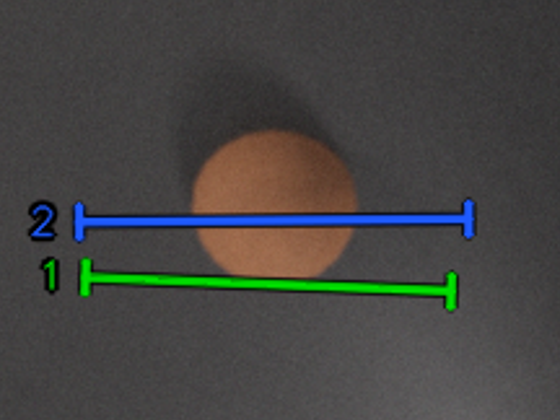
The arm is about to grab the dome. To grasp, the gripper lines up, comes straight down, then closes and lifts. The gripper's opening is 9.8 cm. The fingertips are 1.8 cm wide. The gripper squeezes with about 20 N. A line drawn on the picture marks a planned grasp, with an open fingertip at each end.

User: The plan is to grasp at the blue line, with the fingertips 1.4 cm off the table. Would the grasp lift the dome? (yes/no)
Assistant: no
